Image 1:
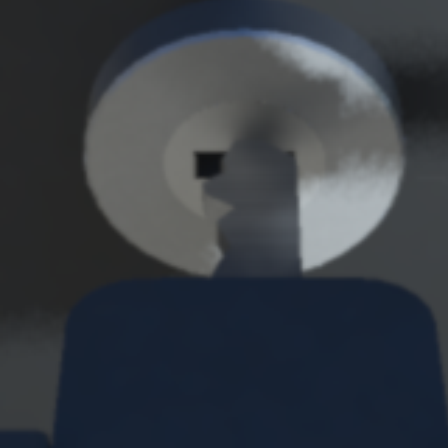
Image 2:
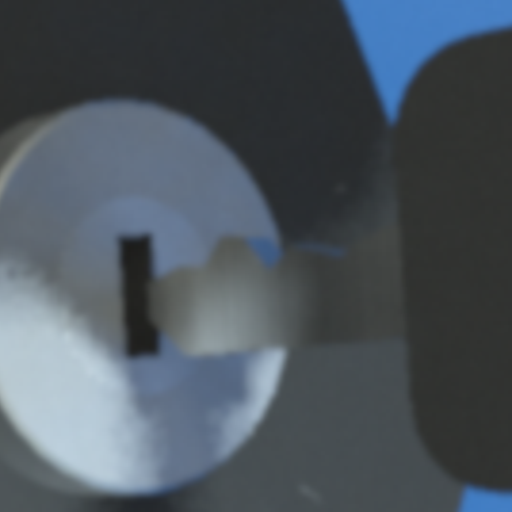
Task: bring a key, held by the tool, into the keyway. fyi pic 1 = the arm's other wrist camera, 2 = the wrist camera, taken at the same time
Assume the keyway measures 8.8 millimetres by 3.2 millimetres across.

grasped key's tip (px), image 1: (249, 151)
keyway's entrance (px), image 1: (244, 164)
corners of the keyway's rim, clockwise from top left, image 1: (193, 150), (295, 150), (294, 178), (194, 178)
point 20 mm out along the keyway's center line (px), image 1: (243, 324)
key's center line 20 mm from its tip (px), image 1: (250, 290)
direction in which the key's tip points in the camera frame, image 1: [-0.01, -0.62, 0.79]
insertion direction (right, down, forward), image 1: [0.00, -0.70, 0.71]
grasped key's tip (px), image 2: (161, 300)
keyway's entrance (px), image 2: (138, 296)
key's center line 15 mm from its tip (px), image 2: (341, 280)
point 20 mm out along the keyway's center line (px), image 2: (358, 267)
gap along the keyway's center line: 0 mm
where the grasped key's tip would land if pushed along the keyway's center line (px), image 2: (158, 301)
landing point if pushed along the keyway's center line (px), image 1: (249, 149)
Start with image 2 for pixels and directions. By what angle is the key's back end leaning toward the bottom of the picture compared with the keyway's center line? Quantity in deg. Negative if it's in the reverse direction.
+1
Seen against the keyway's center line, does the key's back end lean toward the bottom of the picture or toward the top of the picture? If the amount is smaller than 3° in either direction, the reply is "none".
none
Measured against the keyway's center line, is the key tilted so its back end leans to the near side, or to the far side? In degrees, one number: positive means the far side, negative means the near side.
+6
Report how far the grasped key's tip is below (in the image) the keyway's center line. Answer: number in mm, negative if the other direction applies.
+1
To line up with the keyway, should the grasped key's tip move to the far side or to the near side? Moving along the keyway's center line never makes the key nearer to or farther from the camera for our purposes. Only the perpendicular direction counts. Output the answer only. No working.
near side
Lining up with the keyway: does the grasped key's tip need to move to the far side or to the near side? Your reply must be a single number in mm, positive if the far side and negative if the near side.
-2
